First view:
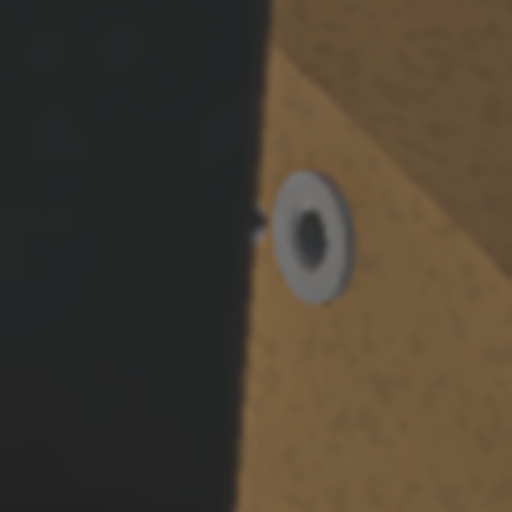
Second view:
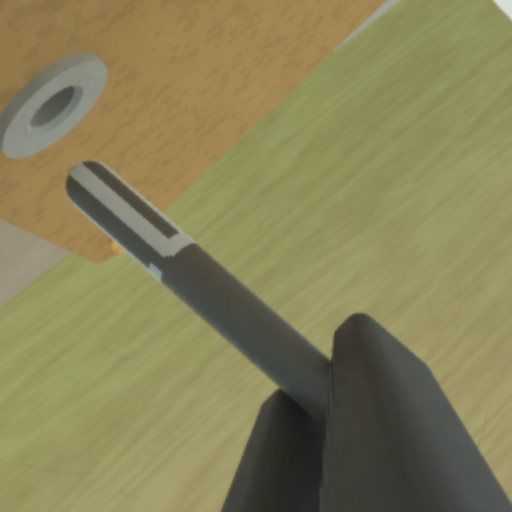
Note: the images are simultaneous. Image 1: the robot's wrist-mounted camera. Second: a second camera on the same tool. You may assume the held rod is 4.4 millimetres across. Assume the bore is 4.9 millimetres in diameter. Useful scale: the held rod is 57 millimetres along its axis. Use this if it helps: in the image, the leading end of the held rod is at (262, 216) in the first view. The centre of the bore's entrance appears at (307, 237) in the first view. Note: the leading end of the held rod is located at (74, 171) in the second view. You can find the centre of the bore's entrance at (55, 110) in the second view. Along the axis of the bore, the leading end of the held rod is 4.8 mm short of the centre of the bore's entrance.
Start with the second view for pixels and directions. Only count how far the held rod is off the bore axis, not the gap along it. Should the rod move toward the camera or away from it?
toward

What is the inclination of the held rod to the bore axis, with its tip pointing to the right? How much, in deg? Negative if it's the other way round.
-6

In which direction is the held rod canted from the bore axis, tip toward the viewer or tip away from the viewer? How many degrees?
8° away

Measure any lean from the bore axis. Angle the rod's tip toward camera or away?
toward
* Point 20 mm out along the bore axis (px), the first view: (100, 263)
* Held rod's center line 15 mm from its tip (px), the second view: (198, 280)
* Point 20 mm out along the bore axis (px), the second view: (211, 279)
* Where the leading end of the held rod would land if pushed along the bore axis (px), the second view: (37, 131)
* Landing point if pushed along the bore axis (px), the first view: (310, 210)

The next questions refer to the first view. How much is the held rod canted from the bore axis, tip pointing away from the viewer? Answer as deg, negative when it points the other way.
2
